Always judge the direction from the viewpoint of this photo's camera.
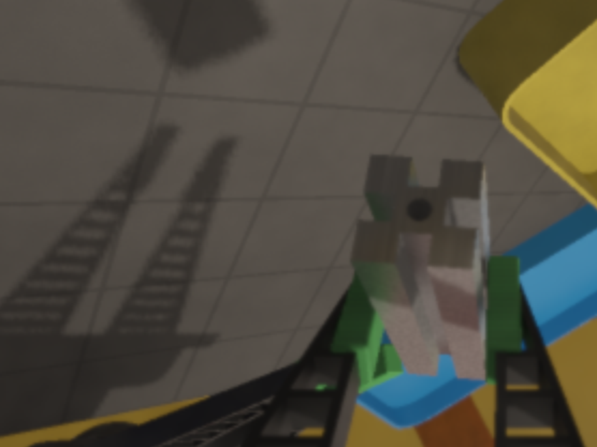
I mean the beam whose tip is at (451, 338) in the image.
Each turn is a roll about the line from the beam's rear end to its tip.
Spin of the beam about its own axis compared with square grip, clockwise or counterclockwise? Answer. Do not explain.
clockwise
